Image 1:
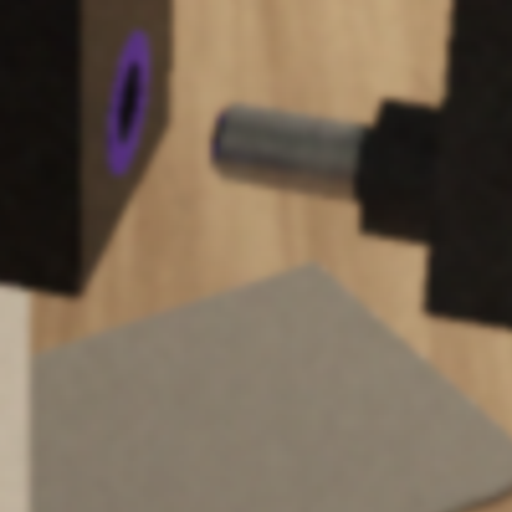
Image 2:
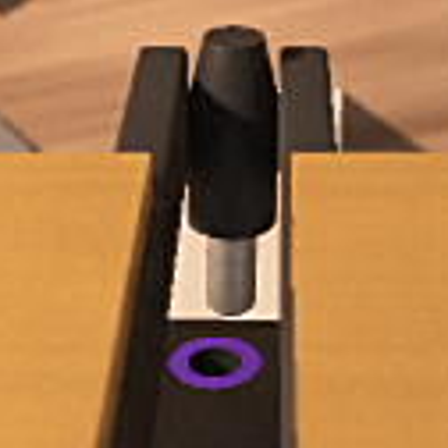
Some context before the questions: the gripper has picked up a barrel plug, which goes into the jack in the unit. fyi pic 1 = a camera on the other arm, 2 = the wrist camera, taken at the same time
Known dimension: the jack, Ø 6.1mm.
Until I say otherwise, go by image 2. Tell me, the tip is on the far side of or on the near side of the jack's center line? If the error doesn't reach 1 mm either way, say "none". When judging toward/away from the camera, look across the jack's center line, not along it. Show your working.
Image 2: tip at (230, 307), jack at (215, 362)
Image 1: tip at (216, 138), jack at (128, 103)
Let g be the gap along the axis, d the offset away from image 2's camera, and s the offset to the right in image 2
s ≈ 1.8 mm
In image 2 it looks 5.9 mm out along the axis: 0.83 g + 0.55 d = 5.9
In image 1 it looks 1.5 mm across the axis (down is positive): 0.8 d + 0.6 s = 1.5
Solving: g = 6.8 mm, d = 0.5 mm
Final answer: none
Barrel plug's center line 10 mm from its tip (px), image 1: (359, 163)
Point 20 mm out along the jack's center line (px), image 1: (412, 148)
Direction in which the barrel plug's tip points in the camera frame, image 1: [-0.93, -0.17, 0.32]
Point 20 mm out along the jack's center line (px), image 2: (212, 201)
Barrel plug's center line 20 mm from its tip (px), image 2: (232, 142)
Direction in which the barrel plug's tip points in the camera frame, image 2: [-0.02, 0.92, 0.40]
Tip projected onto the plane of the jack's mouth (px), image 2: (231, 359)
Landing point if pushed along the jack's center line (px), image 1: (121, 123)
